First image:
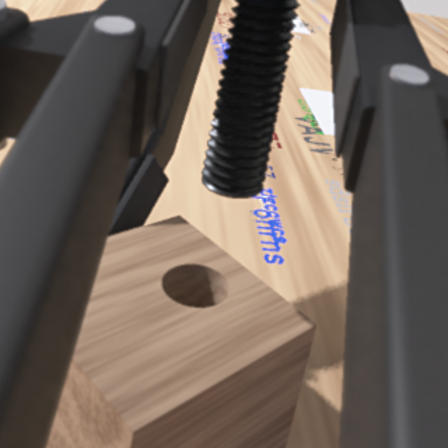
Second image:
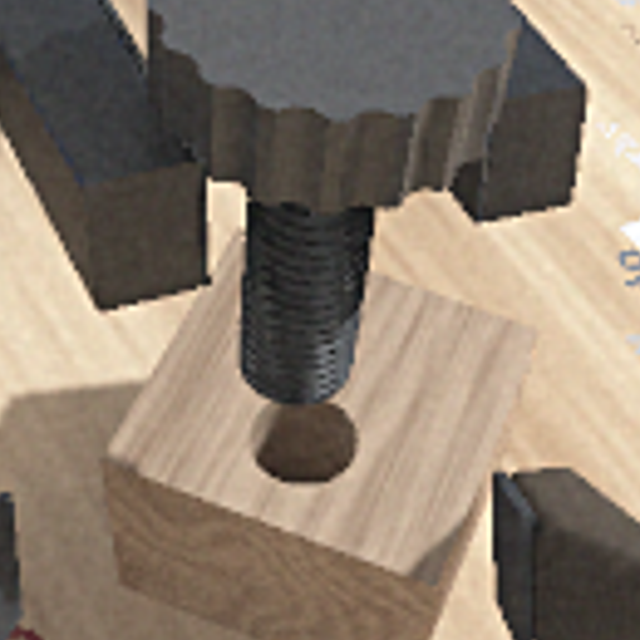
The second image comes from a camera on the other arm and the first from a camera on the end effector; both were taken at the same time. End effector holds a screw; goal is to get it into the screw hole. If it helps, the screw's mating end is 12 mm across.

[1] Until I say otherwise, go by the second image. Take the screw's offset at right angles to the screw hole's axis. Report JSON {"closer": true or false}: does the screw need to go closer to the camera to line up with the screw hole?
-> {"closer": false}
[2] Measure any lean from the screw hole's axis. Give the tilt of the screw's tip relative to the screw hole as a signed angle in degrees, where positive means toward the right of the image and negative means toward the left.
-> -1.6°
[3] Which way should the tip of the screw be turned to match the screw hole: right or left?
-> Right
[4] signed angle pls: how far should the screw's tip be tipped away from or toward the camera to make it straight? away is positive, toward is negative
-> -1.5°
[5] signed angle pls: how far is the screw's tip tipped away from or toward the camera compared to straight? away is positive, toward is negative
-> +1.5°
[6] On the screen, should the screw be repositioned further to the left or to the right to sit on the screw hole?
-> It should be repositioned further to the right.
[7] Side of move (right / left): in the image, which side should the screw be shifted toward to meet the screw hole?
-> Right
